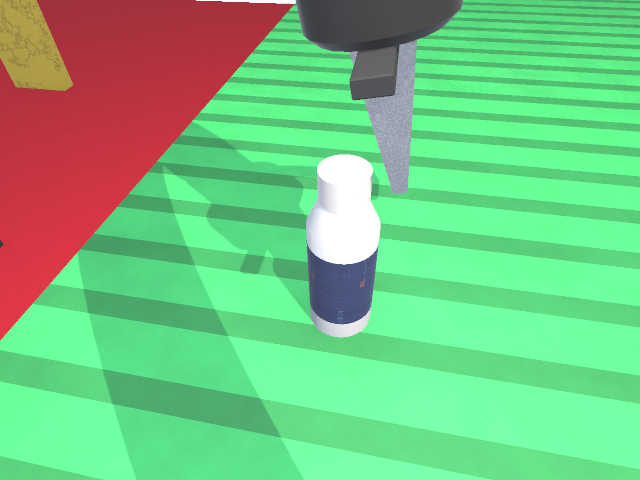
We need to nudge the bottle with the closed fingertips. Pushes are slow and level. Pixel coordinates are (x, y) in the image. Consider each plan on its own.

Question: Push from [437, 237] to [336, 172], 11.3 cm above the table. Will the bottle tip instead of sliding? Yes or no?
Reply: Yes

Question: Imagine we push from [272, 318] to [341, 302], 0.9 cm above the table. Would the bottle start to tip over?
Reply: No
